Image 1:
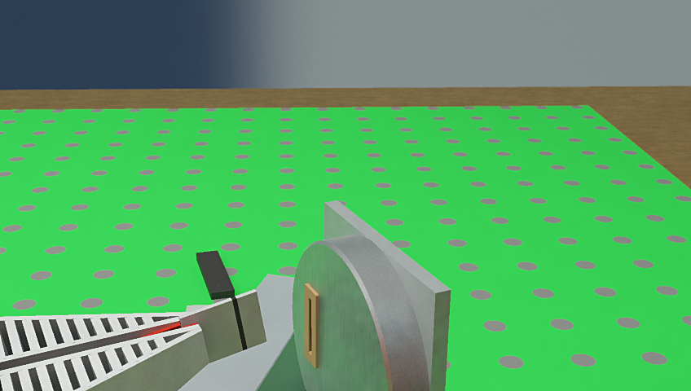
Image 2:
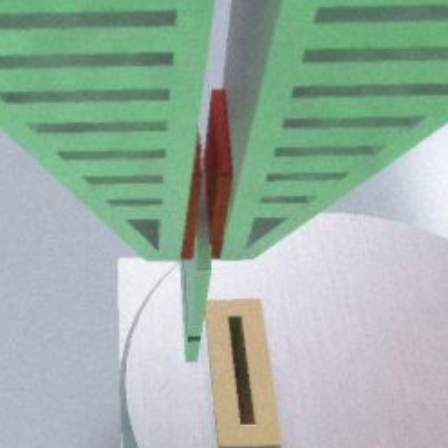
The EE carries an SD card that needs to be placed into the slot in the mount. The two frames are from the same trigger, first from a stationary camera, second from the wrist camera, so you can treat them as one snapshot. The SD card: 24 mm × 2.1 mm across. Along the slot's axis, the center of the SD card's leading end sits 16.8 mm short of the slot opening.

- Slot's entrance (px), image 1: (309, 326)
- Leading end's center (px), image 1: (261, 315)
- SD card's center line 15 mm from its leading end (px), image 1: (226, 328)
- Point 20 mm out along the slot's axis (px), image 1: (263, 336)
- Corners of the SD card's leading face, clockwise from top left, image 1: (255, 289), (256, 291), (267, 341), (265, 339)
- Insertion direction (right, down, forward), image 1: [0.90, -0.14, 0.40]
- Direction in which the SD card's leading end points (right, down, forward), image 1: [0.89, -0.29, 0.35]
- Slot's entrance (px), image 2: (241, 367)
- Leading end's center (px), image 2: (187, 301)
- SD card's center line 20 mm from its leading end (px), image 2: (194, 242)
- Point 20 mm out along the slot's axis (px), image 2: (251, 304)
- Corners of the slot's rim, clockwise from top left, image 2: (228, 316), (241, 316), (255, 424), (240, 424)
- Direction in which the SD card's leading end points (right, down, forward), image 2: [0.03, 0.51, 0.86]
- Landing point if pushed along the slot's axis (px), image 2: (184, 354)
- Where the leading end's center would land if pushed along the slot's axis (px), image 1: (299, 307)
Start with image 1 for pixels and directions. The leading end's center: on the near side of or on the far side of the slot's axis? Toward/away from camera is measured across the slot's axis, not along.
Far side
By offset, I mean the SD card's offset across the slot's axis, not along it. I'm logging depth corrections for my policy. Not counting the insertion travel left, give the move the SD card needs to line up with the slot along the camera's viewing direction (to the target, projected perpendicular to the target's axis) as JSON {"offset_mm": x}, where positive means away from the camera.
{"offset_mm": -7.5}
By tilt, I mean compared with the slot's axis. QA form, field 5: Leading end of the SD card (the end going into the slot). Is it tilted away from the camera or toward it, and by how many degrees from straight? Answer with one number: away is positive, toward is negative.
-4°
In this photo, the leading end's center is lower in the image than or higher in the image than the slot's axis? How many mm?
Higher, 8.3 mm
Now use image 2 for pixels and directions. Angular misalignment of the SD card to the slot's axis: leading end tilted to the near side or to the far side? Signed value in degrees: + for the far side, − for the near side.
9
